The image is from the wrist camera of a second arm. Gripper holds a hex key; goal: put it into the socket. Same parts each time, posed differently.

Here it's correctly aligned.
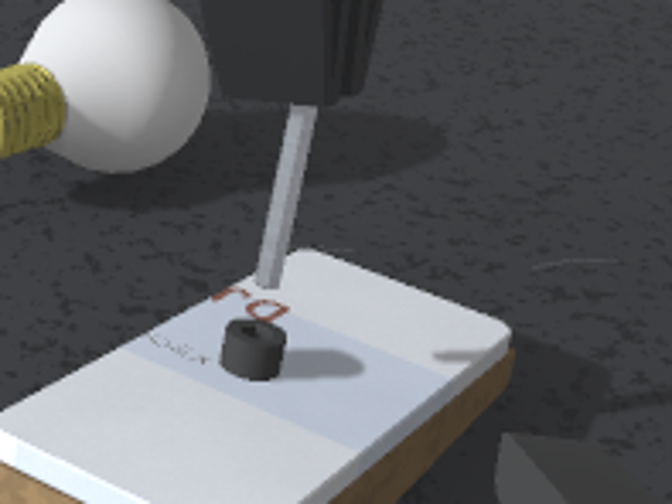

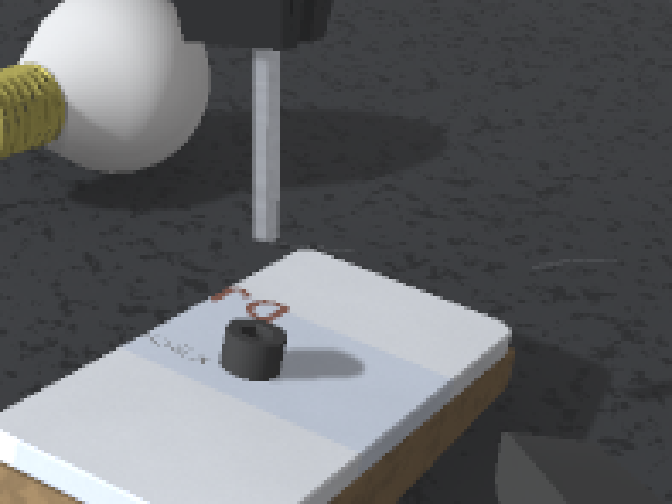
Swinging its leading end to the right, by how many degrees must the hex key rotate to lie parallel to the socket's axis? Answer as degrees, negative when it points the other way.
-11
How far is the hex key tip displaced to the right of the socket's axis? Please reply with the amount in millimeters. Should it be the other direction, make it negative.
-1.5
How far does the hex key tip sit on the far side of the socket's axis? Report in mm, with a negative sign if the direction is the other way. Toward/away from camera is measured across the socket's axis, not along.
0.7
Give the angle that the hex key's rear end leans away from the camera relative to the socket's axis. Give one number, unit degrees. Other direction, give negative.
5
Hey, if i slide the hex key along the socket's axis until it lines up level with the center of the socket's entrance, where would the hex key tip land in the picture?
[247, 327]
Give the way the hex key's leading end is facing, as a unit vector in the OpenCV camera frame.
[0.02, 0.96, 0.27]

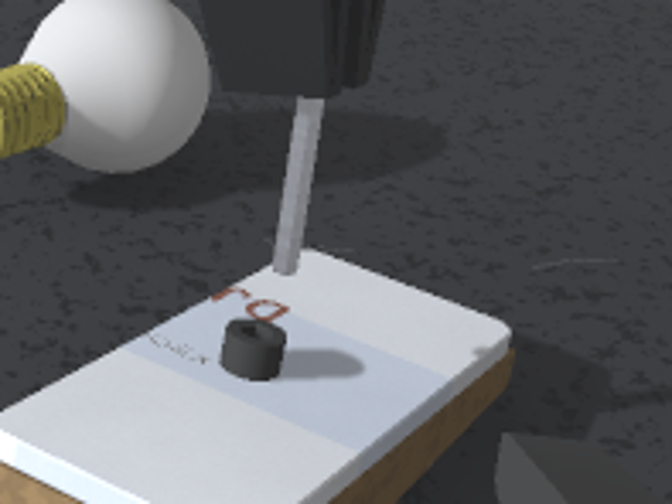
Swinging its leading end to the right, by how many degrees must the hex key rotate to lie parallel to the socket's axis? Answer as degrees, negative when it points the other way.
-3
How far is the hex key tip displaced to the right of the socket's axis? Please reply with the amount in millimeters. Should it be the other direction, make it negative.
2.1
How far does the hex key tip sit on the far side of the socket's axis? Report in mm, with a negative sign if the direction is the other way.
2.2
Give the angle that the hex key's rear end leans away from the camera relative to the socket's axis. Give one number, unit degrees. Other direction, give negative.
-7
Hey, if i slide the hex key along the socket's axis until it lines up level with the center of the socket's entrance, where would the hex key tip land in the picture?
[272, 328]
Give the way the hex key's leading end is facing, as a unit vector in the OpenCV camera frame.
[-0.08, 0.88, 0.47]

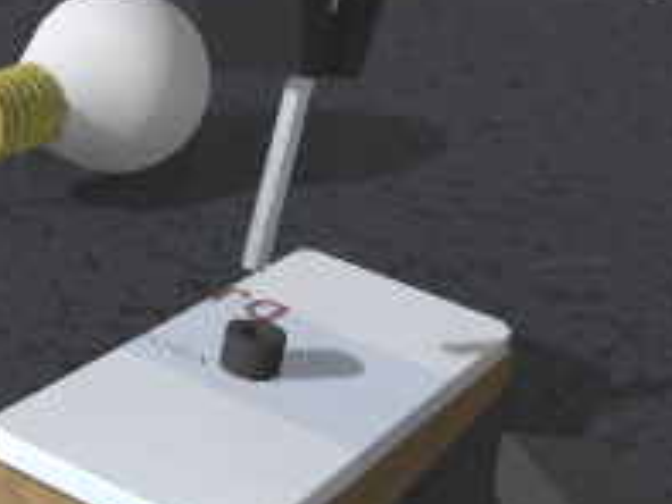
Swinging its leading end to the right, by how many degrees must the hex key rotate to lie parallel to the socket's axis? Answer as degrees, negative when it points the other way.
2
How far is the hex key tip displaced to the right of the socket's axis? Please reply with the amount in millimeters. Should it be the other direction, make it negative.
-2.5
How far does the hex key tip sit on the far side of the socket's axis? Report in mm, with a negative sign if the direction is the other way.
1.3
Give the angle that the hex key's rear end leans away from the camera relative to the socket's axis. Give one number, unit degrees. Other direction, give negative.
7
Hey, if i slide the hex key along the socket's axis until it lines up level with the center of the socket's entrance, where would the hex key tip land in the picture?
[241, 324]
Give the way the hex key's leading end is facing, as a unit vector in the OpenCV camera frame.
[-0.21, 0.94, 0.26]

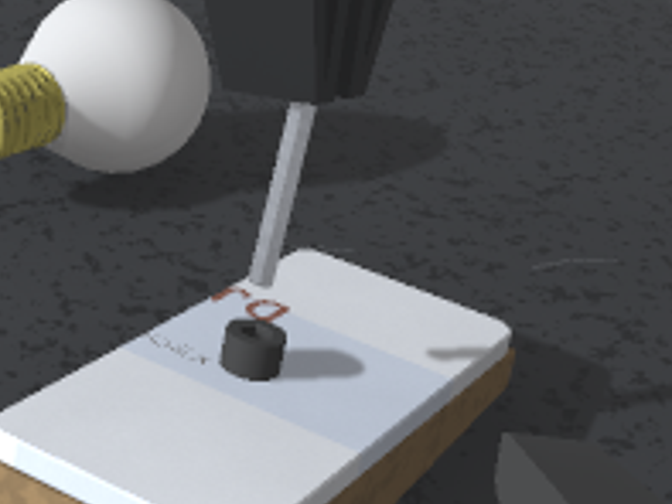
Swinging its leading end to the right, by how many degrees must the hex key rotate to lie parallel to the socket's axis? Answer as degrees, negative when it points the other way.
2
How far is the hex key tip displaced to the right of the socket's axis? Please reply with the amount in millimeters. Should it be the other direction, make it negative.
-1.0
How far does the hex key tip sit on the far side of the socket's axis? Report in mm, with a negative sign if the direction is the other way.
0.5
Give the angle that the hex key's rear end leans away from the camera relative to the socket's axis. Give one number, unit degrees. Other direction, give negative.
0
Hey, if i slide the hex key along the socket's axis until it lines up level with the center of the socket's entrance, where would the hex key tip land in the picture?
[250, 328]
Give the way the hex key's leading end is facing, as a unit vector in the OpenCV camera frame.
[-0.18, 0.91, 0.37]

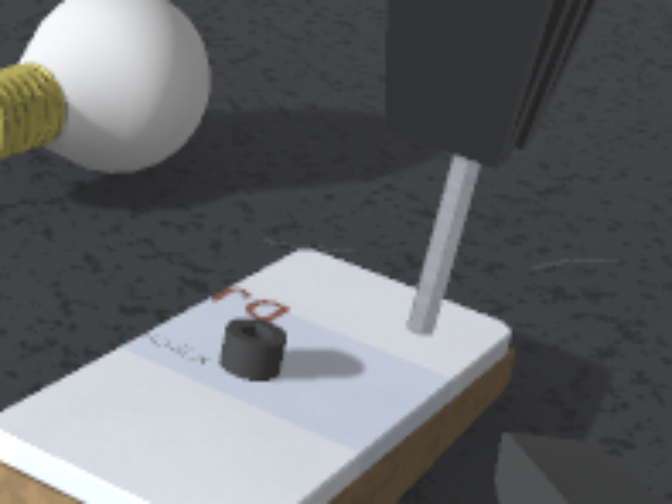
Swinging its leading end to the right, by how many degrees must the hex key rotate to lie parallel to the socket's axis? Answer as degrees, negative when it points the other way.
1
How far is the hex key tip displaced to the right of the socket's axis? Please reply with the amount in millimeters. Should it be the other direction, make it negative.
23.0
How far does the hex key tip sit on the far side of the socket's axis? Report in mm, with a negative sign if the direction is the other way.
-7.2
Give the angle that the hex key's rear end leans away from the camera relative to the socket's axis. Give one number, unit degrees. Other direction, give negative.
-3
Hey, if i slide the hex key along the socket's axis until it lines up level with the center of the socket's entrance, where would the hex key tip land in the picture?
[405, 387]
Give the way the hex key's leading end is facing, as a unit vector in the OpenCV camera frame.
[-0.16, 0.89, 0.42]

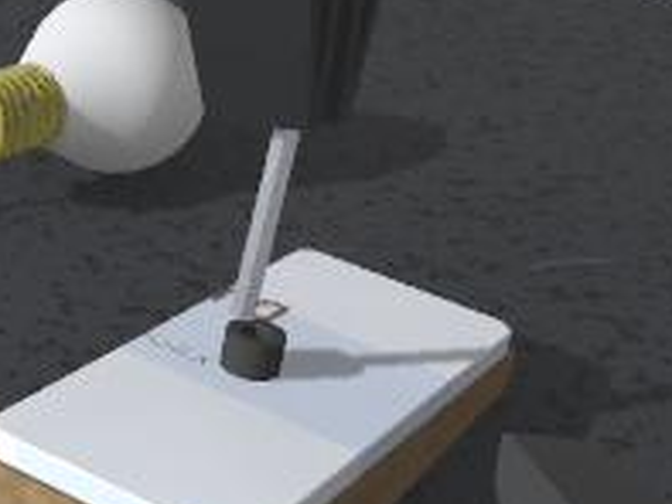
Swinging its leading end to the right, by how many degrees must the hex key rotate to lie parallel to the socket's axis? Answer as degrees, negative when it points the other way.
2
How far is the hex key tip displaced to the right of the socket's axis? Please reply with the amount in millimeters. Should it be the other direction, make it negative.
-2.7
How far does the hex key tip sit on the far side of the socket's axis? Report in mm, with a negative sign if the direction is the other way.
-1.5
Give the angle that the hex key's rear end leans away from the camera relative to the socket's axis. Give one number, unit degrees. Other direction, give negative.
5
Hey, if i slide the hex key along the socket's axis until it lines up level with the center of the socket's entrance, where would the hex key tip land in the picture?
[238, 331]
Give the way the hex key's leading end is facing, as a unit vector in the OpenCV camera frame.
[-0.20, 0.93, 0.31]

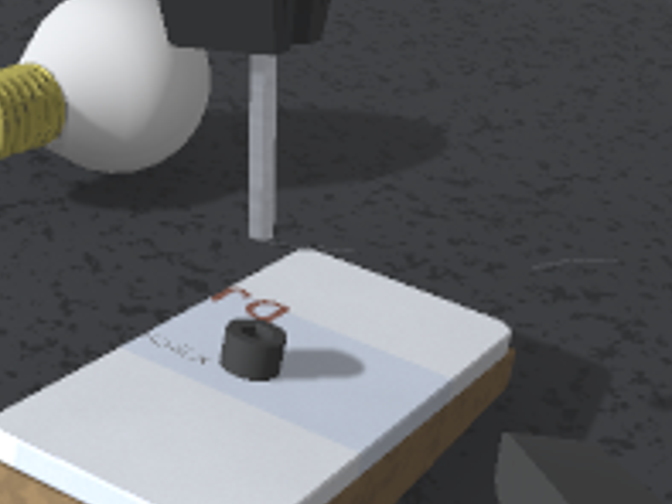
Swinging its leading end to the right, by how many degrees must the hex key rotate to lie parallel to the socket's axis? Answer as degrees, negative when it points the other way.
-9
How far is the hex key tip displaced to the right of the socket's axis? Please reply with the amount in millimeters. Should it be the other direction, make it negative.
-2.3
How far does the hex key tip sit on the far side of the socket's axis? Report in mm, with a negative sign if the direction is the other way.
-3.6
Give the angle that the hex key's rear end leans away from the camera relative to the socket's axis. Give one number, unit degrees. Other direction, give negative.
-6
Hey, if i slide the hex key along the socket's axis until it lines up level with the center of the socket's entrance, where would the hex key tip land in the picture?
[239, 338]
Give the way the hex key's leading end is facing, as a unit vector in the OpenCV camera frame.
[0.03, 0.89, 0.45]
